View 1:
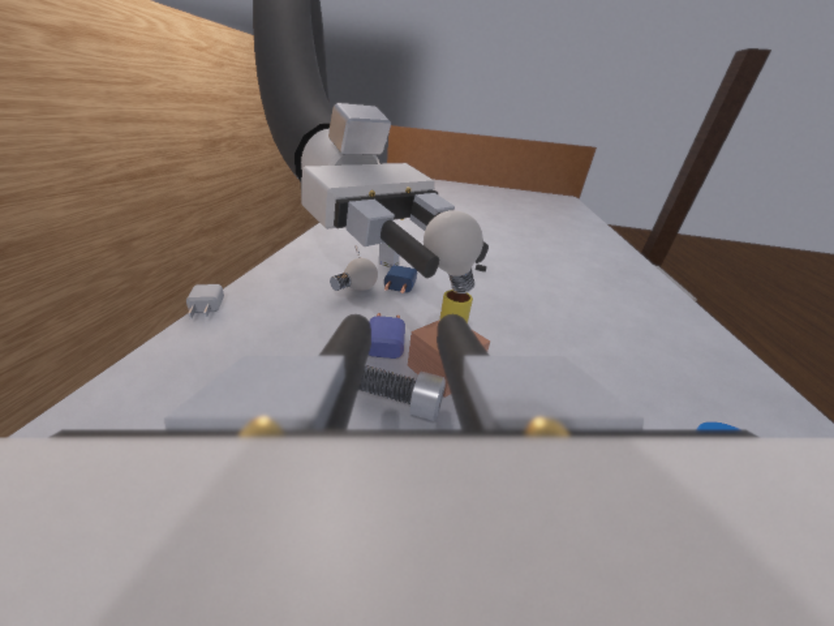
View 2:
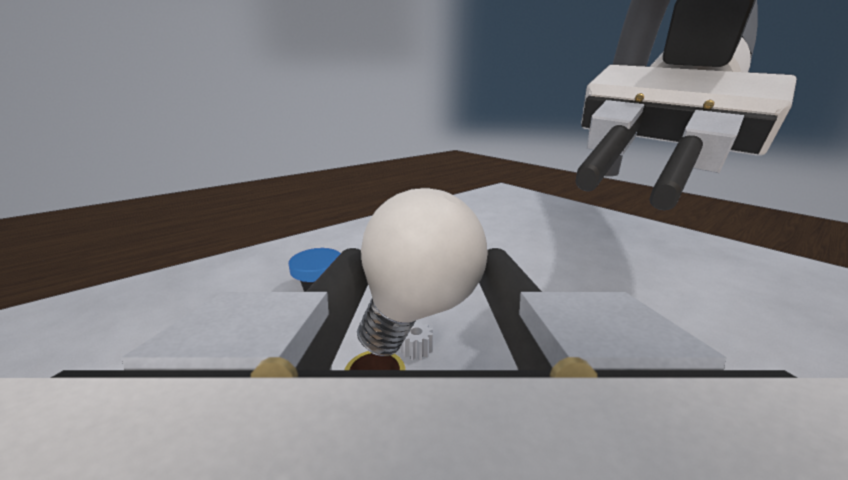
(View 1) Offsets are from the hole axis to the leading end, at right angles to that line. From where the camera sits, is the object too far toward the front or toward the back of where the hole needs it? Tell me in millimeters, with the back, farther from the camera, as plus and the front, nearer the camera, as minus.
-3.8 mm

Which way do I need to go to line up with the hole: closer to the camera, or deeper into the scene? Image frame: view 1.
Deeper into the scene.

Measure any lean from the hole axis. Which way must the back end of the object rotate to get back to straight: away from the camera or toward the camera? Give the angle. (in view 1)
Away from the camera, 17°

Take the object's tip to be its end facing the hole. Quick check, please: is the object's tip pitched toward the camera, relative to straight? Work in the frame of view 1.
No

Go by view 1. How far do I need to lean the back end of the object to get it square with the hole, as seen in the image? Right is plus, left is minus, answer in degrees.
18°

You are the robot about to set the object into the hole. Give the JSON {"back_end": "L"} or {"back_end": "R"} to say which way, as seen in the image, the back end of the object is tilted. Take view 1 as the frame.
{"back_end": "L"}

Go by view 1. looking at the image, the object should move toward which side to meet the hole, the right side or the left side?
the left side

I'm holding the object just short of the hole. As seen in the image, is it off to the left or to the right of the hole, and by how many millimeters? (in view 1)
To the right, 2.4 mm

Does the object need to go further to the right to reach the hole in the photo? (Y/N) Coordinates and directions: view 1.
N
